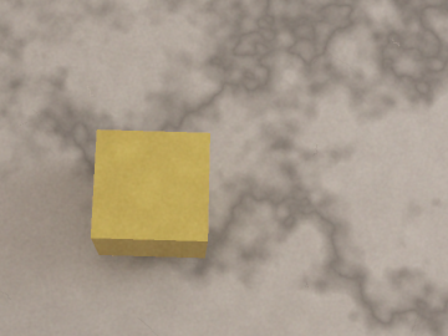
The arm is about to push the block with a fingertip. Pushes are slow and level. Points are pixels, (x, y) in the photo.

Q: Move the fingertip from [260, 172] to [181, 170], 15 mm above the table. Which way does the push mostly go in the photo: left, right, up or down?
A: left

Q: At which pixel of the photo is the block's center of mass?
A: [152, 196]

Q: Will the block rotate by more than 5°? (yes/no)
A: yes
